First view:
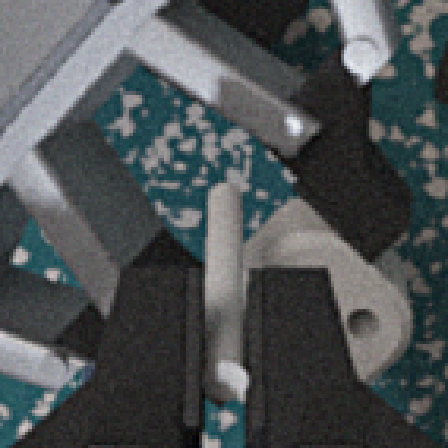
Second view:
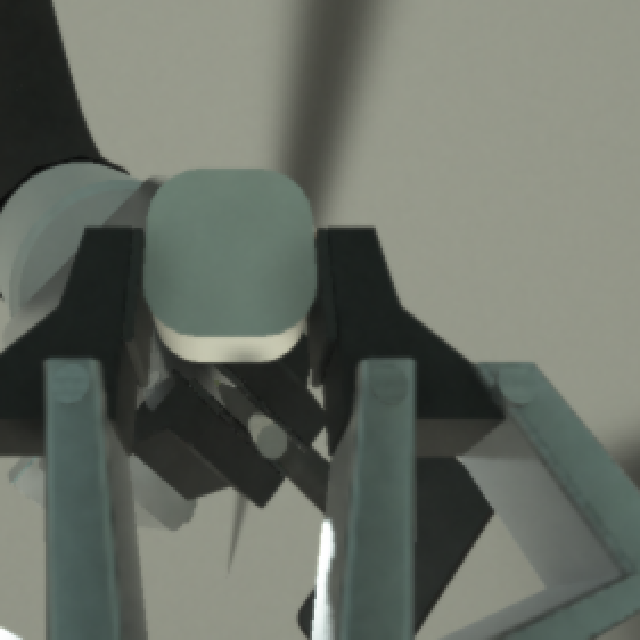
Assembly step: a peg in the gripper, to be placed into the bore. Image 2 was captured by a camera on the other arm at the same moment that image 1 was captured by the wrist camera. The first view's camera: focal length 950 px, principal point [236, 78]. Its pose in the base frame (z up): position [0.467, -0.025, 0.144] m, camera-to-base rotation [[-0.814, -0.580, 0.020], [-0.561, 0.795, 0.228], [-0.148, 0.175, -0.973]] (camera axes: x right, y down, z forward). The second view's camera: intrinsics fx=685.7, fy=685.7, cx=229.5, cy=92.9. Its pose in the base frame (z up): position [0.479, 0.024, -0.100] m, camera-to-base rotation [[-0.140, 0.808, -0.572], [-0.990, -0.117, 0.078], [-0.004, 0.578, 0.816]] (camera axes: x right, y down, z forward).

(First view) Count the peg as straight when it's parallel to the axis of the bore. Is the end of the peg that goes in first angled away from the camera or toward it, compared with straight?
toward
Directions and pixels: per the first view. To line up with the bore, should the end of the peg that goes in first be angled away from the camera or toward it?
away
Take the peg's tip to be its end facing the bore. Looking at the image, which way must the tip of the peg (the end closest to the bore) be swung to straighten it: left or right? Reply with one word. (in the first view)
right
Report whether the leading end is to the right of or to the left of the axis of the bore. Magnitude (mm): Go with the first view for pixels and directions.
22.0 mm left
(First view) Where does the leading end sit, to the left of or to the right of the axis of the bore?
Left
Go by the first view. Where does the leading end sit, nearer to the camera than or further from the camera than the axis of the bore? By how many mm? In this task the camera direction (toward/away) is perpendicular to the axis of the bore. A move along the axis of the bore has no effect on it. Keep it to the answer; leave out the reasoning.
17.2 mm nearer
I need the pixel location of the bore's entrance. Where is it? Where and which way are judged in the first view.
[362, 324]
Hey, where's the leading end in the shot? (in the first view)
[225, 197]
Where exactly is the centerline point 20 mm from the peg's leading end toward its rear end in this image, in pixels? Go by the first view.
[225, 270]
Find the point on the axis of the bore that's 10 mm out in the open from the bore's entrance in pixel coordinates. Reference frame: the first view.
[364, 357]
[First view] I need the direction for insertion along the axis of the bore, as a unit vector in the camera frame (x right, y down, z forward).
[0.11, -0.20, 0.97]
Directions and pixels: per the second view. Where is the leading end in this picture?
[272, 441]
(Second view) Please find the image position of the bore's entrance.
[261, 258]
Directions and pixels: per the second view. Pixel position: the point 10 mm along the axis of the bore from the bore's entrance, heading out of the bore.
[259, 276]
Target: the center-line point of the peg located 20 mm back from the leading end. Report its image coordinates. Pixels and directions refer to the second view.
[264, 432]
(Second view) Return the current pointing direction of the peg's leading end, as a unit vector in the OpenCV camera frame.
[0.01, -0.39, -0.92]
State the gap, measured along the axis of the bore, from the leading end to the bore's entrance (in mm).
2.7
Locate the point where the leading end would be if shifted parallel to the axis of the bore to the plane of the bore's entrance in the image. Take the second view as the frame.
[273, 439]
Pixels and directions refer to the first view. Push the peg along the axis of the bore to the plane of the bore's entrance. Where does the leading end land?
[227, 191]
